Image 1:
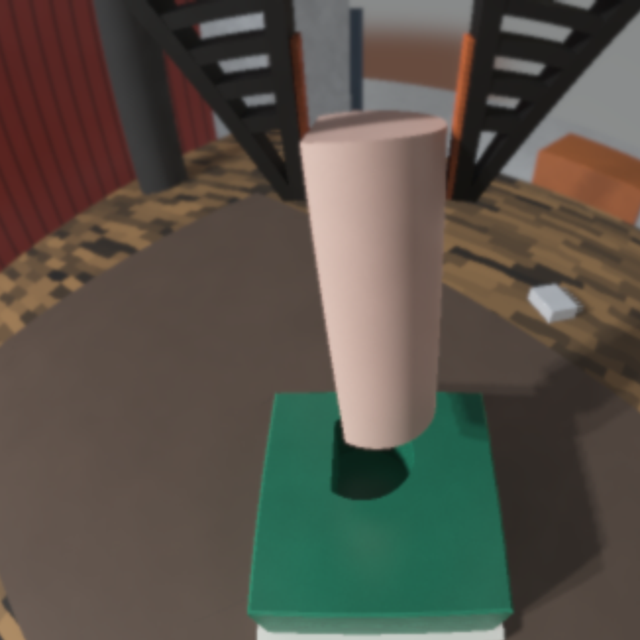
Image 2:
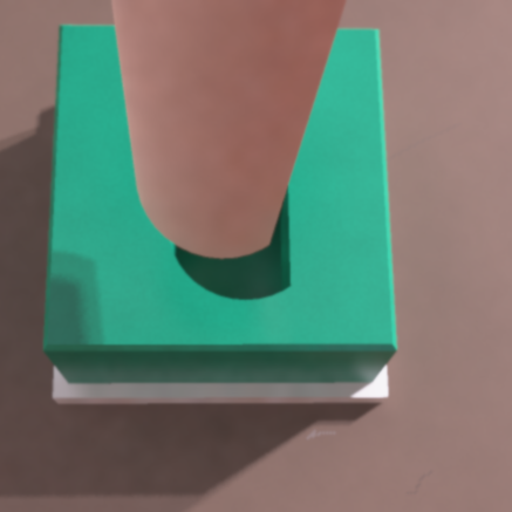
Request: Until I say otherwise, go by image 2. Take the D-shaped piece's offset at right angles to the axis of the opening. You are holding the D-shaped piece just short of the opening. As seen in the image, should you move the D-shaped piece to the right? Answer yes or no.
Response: Yes

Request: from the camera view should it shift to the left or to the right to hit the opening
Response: to the right

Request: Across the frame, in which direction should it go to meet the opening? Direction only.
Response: right

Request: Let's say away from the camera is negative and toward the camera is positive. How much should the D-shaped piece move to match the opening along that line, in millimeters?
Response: -1.6 mm

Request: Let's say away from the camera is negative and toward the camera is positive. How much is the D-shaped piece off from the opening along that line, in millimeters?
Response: +1.6 mm

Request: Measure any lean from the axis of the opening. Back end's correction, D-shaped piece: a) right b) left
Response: b

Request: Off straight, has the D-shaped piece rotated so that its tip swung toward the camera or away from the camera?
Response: Away from the camera
